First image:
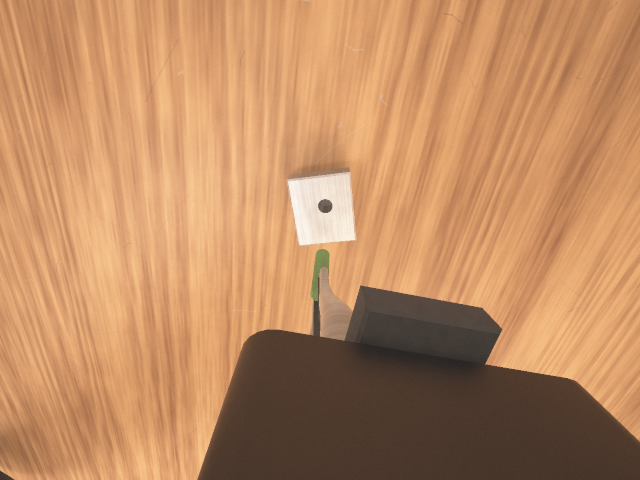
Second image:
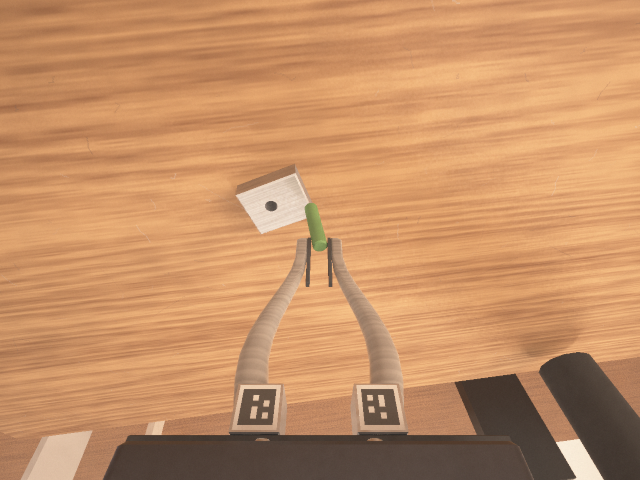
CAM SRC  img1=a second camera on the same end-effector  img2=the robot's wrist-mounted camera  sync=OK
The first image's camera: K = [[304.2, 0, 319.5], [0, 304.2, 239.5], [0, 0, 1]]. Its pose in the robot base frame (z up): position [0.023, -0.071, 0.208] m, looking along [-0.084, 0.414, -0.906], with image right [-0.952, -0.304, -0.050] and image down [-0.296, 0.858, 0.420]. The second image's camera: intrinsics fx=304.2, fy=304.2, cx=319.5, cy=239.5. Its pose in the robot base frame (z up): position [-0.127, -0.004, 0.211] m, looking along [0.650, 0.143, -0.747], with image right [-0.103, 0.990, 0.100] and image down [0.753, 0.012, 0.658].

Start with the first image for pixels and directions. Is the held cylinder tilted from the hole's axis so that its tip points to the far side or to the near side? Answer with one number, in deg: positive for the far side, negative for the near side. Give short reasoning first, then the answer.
If it were straight, the held cylinder would be seen about 28° from end-on
It's seen about 31° from end-on
Its back end leans 31 - 28 = 3° to the far side, so its tip points to the near side
=> -3
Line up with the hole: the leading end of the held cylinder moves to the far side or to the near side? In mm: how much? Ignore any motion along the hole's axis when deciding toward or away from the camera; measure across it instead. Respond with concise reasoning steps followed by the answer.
The first image: tip at (322, 254), hole at (325, 206)
The second image: tip at (310, 207), hole at (271, 206)
Let g be the gap along the axis, d the offset away from the first image's camera, and s the offset to the right in the first image
s ≈ 1.4 mm
In the first image it looks 32.1 mm out along the axis: 0.32 g + 0.95 d - 0.01 s = 32.1
In the second image it looks -0.5 mm out along the axis: 0.57 g - 0.21 d - 0.79 s = -0.5
Solving: g = 12.0 mm, d = 29.8 mm
=> 29.8 mm to the near side
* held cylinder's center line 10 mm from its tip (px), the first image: (322, 262)
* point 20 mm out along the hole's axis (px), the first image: (324, 216)
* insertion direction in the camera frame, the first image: [0.05, -0.42, 0.91]
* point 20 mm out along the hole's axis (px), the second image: (270, 222)
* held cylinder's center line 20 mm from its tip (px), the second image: (314, 223)
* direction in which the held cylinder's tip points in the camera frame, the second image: [-0.16, -0.65, 0.75]
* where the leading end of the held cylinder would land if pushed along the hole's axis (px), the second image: (309, 198)
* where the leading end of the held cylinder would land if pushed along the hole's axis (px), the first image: (323, 246)
